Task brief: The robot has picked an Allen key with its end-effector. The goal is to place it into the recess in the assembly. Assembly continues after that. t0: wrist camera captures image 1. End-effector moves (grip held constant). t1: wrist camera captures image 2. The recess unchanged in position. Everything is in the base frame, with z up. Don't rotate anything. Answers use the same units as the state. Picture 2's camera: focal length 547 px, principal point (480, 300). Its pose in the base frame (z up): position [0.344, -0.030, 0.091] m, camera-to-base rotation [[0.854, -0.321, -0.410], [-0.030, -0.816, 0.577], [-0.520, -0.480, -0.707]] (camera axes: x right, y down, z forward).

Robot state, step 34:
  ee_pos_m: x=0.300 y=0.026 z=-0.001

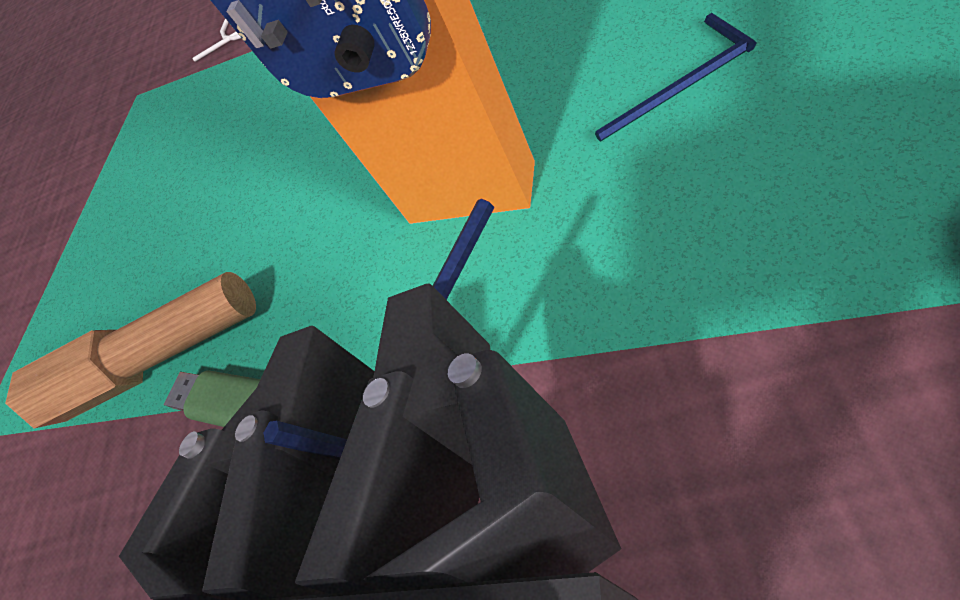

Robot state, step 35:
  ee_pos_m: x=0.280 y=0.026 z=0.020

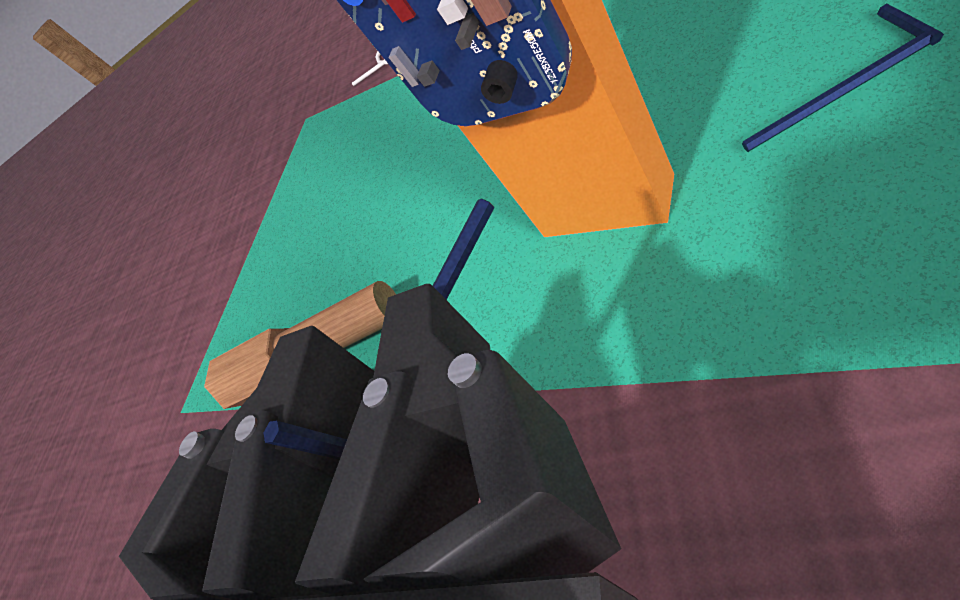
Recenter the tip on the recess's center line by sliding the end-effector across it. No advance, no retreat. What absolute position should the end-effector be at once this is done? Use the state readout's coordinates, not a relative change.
x=0.276 y=0.027 z=0.023
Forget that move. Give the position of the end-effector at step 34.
x=0.300 y=0.026 z=-0.001
